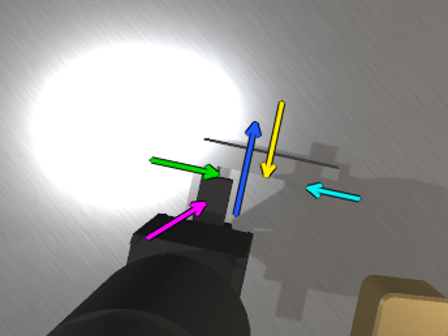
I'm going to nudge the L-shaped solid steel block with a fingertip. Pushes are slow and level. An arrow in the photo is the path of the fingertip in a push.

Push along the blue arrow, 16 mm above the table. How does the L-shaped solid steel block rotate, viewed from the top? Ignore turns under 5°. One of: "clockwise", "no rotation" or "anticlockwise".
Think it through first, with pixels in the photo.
The push goes from (235, 214) to (255, 124).
In the photo, it goes mostly up.
The center of mass is at (243, 177).
The push's line passes through the center of mass.
Pushing up, through the center of mass, slides it with almost no turn.
Answer: no rotation
